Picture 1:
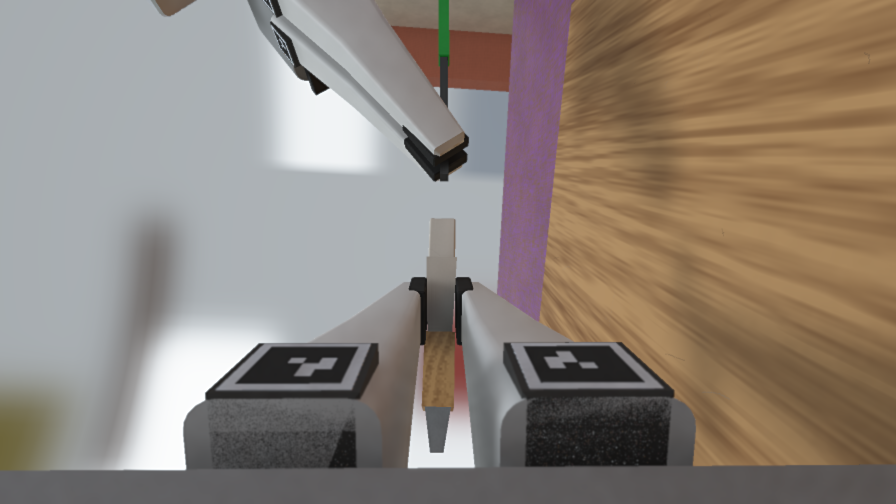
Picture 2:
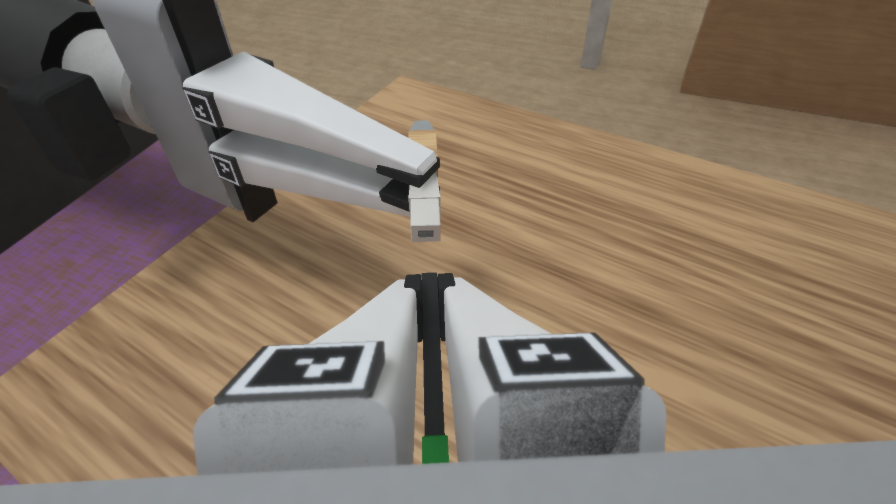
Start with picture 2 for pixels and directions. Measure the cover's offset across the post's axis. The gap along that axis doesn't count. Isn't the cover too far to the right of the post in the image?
No

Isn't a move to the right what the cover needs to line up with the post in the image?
Yes

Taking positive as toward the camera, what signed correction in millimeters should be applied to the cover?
-0.7 mm

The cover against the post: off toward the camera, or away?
toward the camera

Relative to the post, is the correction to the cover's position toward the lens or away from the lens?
Away from the lens
